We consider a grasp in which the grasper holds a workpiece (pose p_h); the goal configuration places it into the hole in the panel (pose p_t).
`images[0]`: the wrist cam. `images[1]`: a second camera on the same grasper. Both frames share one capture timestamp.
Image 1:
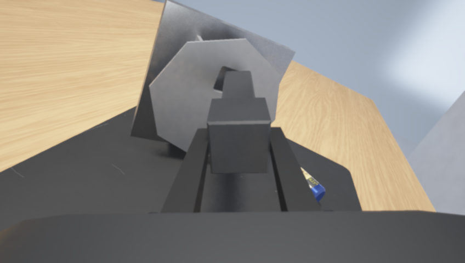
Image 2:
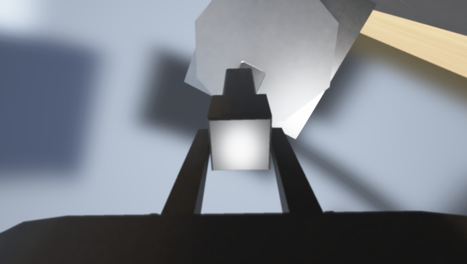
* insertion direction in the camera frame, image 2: [0.28, -0.35, 0.90]

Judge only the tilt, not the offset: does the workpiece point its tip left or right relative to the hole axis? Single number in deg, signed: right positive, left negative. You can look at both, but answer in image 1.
15
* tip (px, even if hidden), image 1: [238, 83]
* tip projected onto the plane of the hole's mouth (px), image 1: [236, 80]
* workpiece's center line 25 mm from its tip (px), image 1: [238, 95]
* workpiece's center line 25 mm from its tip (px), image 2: [239, 92]

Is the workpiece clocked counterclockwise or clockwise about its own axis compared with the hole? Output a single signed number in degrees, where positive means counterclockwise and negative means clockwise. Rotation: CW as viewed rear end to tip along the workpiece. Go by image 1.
24

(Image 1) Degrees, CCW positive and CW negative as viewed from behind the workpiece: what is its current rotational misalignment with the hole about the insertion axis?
24°
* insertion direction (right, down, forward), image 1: [-0.25, -0.53, 0.81]
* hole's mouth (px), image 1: [229, 81]
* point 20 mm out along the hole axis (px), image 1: [236, 93]
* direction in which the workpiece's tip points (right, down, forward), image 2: [0.01, -0.46, 0.89]
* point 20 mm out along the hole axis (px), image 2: [241, 84]

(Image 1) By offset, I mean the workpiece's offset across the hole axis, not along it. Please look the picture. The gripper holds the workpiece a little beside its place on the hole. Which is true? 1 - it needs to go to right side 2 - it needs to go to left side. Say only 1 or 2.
2

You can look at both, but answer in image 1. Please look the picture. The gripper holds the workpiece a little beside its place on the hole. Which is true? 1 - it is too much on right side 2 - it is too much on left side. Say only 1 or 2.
1
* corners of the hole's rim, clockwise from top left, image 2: [241, 61], [265, 72], [254, 96], [231, 84]
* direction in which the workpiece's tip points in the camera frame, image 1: [0.01, -0.46, 0.89]
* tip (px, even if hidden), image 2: [239, 80]
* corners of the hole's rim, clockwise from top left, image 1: [222, 66], [245, 73], [235, 96], [212, 89]
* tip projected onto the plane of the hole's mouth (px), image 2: [241, 79]
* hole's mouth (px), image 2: [248, 79]

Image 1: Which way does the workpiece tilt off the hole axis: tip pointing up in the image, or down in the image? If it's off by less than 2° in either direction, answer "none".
down

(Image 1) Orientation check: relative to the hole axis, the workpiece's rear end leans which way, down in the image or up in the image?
up
